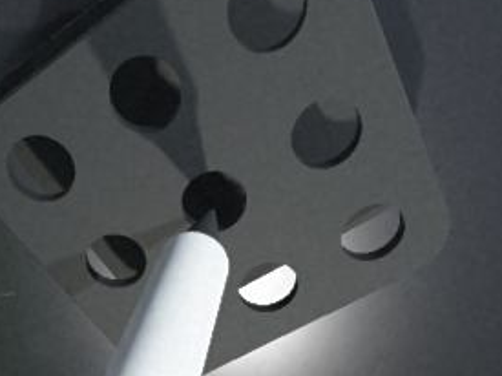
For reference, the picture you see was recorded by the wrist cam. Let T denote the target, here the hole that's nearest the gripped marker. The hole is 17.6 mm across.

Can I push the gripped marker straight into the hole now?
No. Swing the gripped marker's tail end 12.1 deg right and 4.2 deg away from the camera, pivoting on its leading end. Shift the gripped marker 0.8 mm right and 1.0 mm towards the camera. Then push it straight in.

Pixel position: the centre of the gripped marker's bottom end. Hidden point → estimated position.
(212, 212)

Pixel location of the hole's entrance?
(213, 202)

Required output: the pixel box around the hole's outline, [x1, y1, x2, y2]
[181, 171, 246, 232]

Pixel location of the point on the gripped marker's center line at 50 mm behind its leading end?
(175, 314)

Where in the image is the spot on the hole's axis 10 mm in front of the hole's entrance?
(216, 220)

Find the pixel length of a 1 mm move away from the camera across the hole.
3.5

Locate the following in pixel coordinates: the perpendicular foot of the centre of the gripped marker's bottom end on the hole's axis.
(214, 208)

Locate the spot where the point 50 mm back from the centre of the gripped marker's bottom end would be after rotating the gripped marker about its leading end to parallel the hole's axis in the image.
(229, 323)

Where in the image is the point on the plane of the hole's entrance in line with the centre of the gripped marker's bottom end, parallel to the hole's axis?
(211, 206)
